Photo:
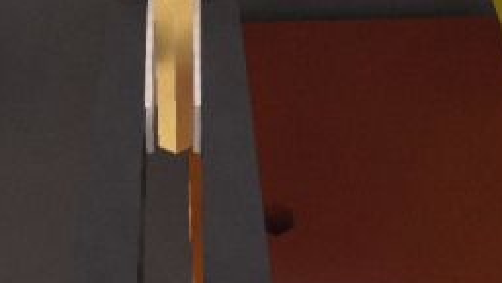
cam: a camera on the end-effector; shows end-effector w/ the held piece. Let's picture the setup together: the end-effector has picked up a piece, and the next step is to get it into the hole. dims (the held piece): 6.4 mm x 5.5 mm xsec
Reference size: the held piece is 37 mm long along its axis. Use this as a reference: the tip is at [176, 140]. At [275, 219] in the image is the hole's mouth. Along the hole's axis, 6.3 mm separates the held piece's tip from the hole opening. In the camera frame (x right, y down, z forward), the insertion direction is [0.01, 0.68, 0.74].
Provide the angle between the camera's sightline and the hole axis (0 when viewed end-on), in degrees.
34
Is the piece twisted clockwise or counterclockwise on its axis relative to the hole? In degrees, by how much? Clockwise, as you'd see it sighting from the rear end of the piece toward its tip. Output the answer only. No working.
2° clockwise
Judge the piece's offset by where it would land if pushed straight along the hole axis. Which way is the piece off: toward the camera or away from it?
Away from the camera, 10.5 mm.
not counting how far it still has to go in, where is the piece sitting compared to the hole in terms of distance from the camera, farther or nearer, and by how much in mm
farther, 10.5 mm
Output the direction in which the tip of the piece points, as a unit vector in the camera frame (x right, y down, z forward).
[0.00, 0.70, 0.72]
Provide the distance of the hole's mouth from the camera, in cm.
16.3 cm
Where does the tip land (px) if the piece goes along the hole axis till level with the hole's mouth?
[177, 163]
